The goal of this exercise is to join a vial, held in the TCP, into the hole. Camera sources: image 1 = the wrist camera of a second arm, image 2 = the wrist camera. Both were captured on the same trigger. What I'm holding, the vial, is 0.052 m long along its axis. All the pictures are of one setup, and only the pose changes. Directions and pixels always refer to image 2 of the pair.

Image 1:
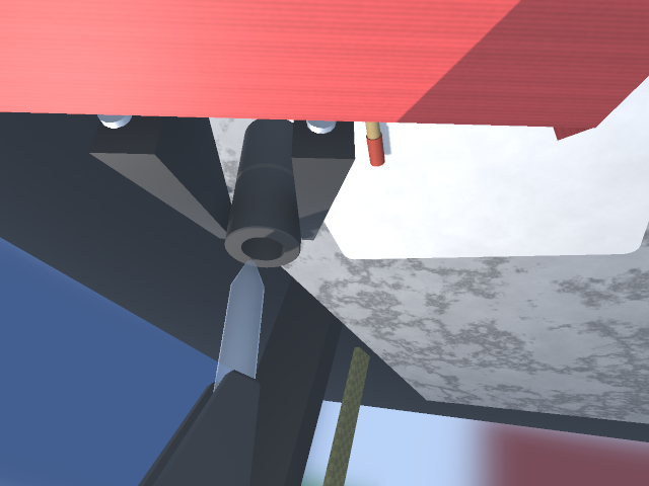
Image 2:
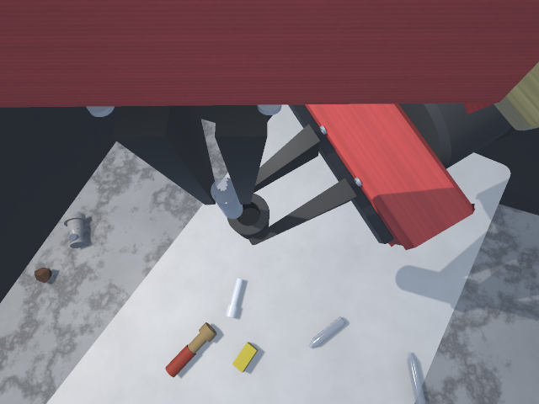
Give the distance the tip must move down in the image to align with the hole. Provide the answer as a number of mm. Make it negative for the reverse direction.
+1

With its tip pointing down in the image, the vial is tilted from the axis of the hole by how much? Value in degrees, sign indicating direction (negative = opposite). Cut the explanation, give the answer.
+1

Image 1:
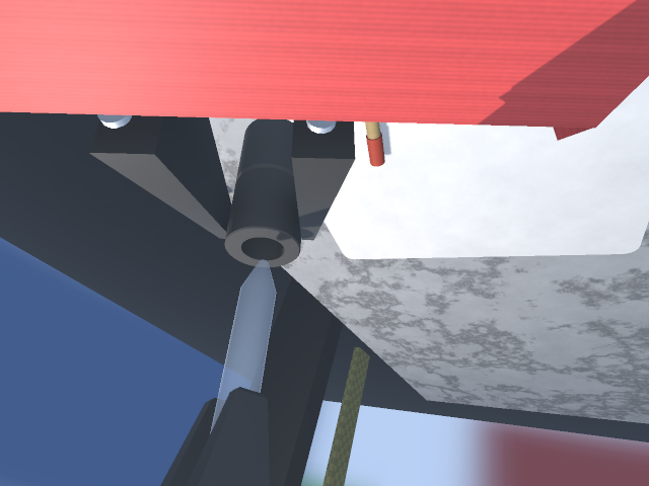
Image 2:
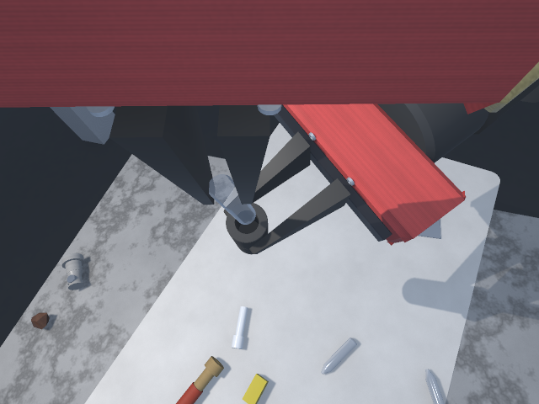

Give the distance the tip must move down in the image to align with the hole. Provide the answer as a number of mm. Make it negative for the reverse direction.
0

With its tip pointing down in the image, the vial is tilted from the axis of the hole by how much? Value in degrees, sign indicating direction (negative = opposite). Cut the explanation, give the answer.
0

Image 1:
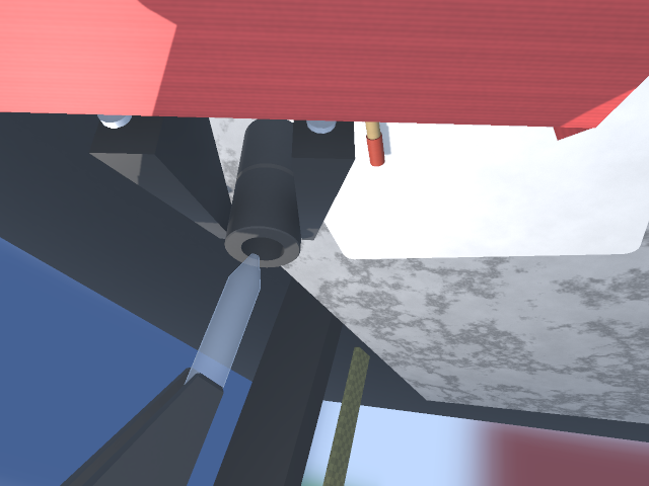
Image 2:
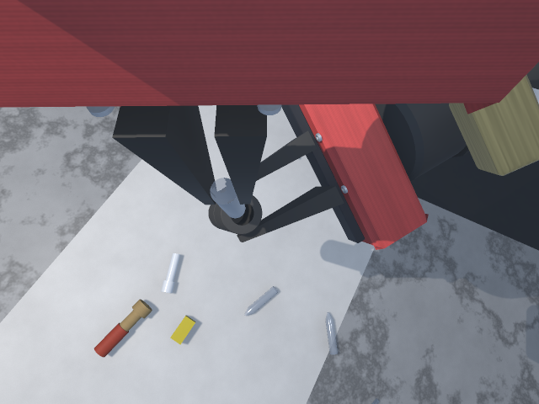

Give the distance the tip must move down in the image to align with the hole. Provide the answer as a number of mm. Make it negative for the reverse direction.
+1

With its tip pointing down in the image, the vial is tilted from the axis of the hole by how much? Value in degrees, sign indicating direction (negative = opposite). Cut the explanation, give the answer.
+8

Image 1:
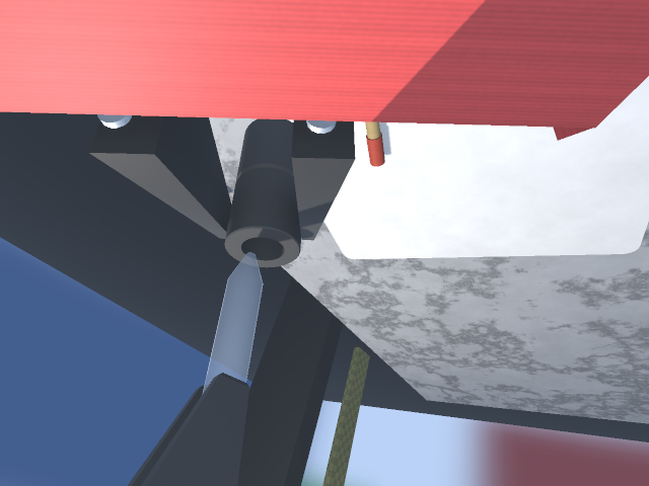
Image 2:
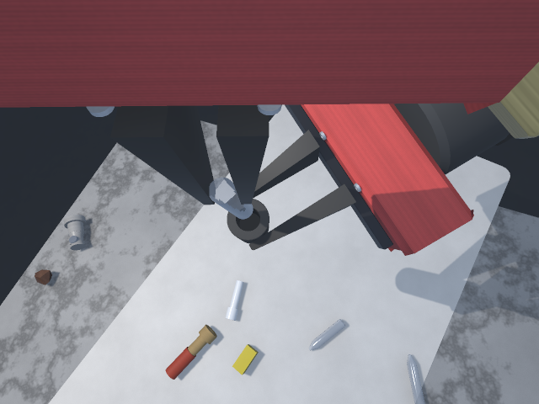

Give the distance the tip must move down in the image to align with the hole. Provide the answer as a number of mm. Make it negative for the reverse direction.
+3

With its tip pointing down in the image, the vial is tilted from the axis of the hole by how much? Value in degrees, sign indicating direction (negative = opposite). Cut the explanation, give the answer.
+1
